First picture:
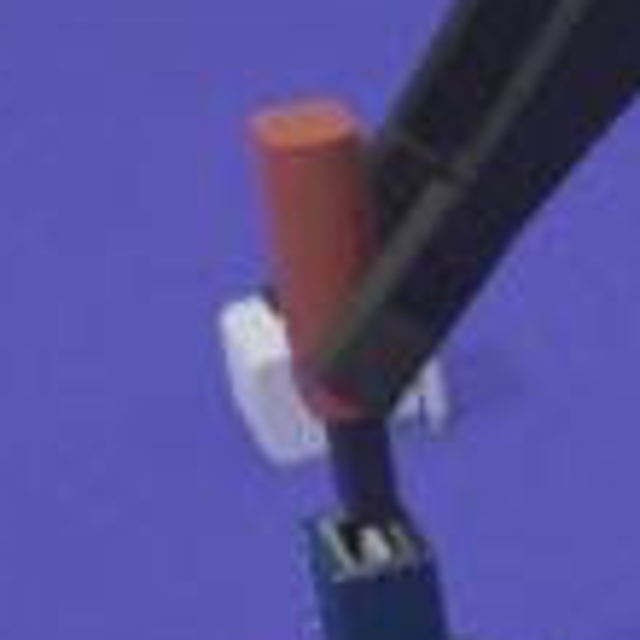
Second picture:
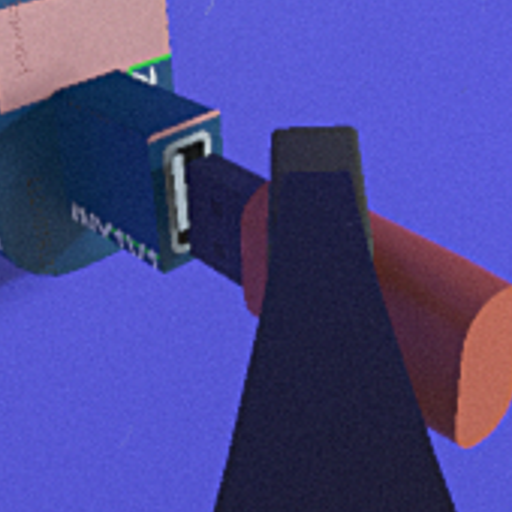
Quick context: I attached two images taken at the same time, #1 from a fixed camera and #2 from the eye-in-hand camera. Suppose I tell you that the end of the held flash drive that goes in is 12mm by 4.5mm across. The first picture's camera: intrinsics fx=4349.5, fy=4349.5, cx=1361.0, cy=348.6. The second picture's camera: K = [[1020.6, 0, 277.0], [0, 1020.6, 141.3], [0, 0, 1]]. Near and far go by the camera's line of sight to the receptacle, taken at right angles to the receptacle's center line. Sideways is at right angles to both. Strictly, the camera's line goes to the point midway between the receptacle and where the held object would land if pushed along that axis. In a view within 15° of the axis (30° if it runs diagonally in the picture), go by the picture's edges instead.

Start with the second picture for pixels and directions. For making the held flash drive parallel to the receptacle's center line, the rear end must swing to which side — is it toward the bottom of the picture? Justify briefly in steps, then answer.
Tip at (200, 203)
30 mm back along its center line: (402, 318)
If it were straight, that would be at (402, 308)
The difference has a component of 9.3 px toward the bottom of the picture
At about 10.65 px/mm, that's 9.3 / 10.65 = 0.9 mm
Its rear end leans asin(0.9 / 30) = 2° that way, so its tip points toward the top of the picture
Final answer: No
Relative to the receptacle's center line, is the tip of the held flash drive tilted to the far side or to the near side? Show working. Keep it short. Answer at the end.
If it were straight, the held flash drive would be seen about 45° from end-on
It's seen about 47° from end-on
Its rear end leans 47 - 45 = 2° to the far side, so its tip points to the near side
Final answer: Near side
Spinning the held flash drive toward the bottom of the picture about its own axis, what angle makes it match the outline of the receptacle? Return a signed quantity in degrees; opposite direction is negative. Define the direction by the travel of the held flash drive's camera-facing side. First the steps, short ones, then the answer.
Across its tip, its midline runs from (198, 156) to (203, 247)
Matched to the receptacle, that would run from (198, 156) to (203, 247)
So it's rolled about 0°
Final answer: 0
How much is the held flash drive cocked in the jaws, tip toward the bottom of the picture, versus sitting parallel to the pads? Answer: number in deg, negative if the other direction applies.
-2
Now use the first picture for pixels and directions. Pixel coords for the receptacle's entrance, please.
(366, 537)
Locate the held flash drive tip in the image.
(370, 510)
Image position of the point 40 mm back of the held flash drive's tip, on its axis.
(303, 125)
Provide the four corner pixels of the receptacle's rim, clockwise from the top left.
(329, 522), (378, 511), (404, 553), (354, 564)
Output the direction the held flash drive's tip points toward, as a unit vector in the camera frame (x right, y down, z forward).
[0.09, 0.94, 0.32]
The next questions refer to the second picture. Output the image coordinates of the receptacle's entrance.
(190, 192)
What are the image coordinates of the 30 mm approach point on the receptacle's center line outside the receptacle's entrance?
(385, 293)
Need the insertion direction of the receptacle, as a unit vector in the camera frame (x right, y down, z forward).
[-0.68, -0.29, 0.67]
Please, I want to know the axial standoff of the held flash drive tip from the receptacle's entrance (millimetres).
2.8 mm
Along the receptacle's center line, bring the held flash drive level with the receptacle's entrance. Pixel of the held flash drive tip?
(185, 195)
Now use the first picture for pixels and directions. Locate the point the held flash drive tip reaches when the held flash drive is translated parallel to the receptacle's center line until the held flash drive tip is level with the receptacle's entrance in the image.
(374, 536)
